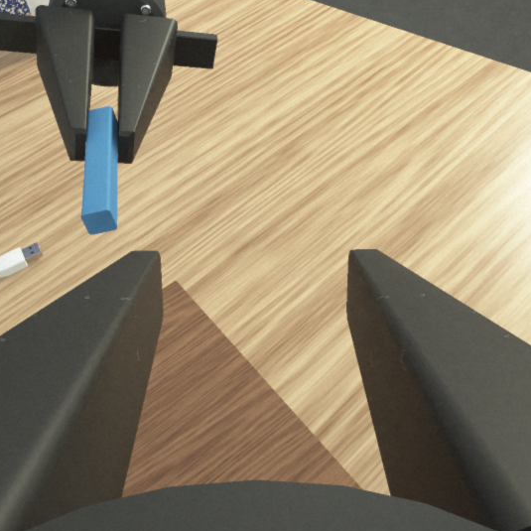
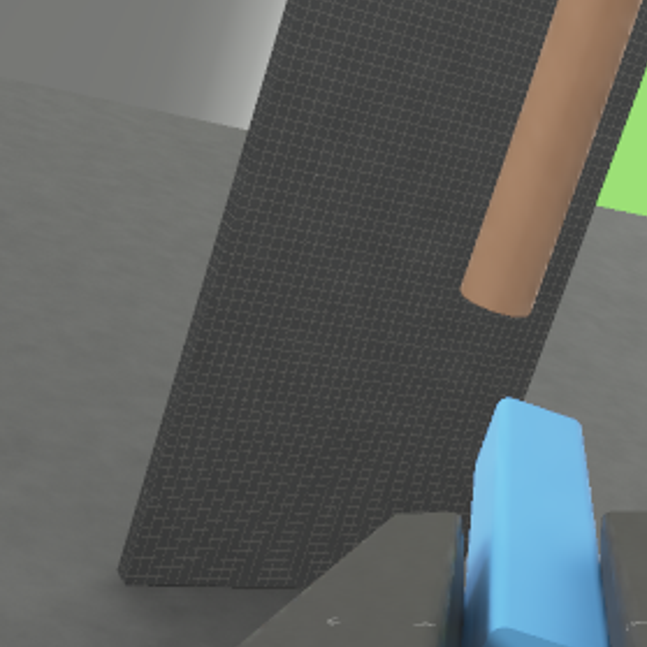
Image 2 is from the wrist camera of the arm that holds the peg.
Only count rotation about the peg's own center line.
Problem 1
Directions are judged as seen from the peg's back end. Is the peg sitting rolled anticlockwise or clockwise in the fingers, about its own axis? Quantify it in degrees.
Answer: clockwise, 20°
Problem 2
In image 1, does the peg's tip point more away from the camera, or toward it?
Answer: toward
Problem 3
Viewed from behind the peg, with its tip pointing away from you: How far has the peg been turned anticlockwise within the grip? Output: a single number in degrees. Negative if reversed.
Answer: -20
